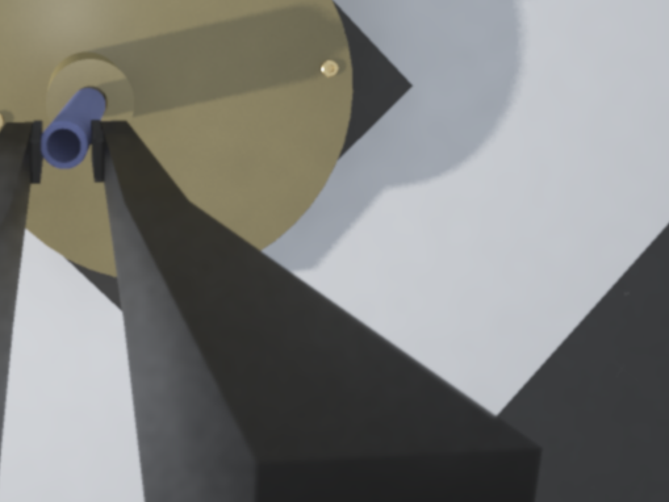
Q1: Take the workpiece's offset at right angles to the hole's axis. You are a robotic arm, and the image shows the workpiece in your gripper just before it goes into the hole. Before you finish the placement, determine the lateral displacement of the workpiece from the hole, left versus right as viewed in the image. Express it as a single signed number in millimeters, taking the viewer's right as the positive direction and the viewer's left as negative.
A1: -1 mm
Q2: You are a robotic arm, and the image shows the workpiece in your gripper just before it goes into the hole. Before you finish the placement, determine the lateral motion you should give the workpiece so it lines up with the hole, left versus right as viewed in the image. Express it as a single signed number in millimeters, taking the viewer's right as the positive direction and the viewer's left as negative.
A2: +1 mm
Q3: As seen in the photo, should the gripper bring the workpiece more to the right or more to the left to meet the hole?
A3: It should bring it more to the right.
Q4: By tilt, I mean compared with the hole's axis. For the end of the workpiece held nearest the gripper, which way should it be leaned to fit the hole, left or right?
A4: right
